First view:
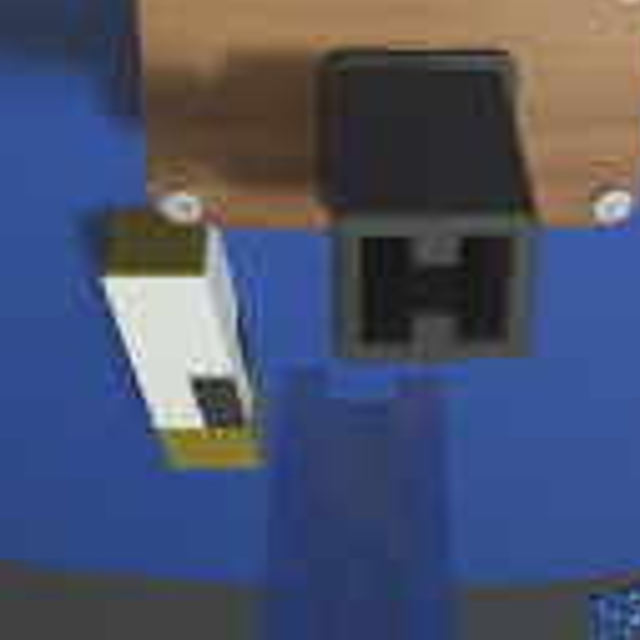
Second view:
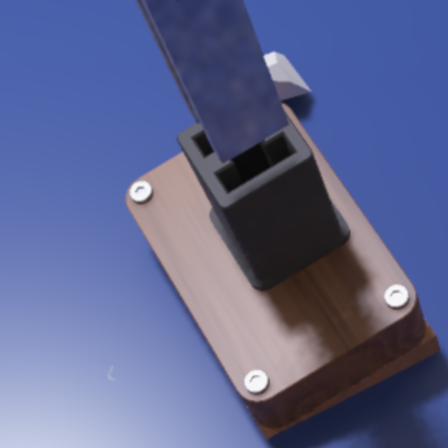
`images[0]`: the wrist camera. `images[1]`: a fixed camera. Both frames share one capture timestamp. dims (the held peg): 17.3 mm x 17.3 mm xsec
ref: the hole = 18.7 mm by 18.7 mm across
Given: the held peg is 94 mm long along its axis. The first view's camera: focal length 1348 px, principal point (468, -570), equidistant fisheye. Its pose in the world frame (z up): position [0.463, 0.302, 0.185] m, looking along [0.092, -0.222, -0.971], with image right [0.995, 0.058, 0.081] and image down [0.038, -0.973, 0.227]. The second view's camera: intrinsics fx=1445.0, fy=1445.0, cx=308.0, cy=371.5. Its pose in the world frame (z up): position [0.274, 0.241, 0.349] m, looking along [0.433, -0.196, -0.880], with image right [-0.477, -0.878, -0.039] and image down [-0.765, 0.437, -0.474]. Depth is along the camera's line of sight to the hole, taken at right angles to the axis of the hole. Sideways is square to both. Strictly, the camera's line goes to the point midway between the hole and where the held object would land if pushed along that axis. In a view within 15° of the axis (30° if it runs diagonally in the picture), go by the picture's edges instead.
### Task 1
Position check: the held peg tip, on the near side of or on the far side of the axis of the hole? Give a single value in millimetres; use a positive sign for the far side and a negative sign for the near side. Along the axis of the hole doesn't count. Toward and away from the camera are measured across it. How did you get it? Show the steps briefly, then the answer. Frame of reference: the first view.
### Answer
The first view: tip at (361, 422), hole at (434, 293)
The second view: tip at (238, 116), hole at (243, 144)
Let g be the gap along the axis, d the offset away from the first view's camera, and s the offset to the right in the first view
s ≈ -9.8 mm
In the first view it looks 15.0 mm out along the axis: 0.64 g + 0.77 d + 0.03 s = 15.0
In the second view it looks 1.5 mm across the axis (right is positive): 0.98 d - 0.2 s = 1.5
Solving: g = 24.5 mm, d = -0.5 mm
Final answer: -0.5
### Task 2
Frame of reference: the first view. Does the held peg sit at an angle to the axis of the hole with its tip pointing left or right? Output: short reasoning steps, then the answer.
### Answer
Tip at (361, 422)
30 mm back along its center line: (359, 618)
If it were straight, that would be at (370, 618)
The difference has a component of 11.3 px left
At about 10.54 px/mm, that's 11.3 / 10.54 = 1.1 mm
Its back end leans asin(1.1 / 30) = 2° that way, so its tip points right
Final answer: right
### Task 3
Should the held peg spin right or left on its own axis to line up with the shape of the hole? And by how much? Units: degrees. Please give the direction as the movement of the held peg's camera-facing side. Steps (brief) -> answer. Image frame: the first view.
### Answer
Across its tip, its midline runs from (284, 419) to (438, 424)
Matched to the hole, that would run from (284, 419) to (438, 423)
So it's rolled about 1° right
Final answer: left, 1°
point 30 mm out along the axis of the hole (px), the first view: (453, 451)
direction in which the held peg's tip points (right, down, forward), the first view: [-0.05, -0.05, 1.00]
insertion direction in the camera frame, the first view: [-0.09, -0.05, 0.99]
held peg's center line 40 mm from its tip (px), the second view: (193, 12)
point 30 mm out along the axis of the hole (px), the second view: (211, 74)
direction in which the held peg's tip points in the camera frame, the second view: [0.18, 0.36, 0.92]
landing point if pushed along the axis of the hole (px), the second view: (262, 173)
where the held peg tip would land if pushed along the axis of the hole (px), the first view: (357, 294)
